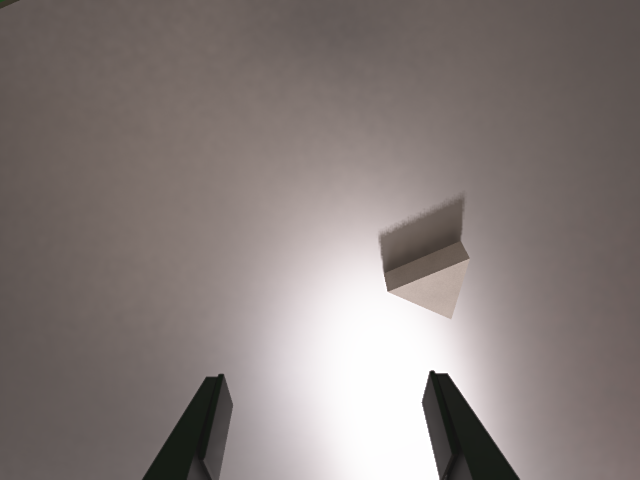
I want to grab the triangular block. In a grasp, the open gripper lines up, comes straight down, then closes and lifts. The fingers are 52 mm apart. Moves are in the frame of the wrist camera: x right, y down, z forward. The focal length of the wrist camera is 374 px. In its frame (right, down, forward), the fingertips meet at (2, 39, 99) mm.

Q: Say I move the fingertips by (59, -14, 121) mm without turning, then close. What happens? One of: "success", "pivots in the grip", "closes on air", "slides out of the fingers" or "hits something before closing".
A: success
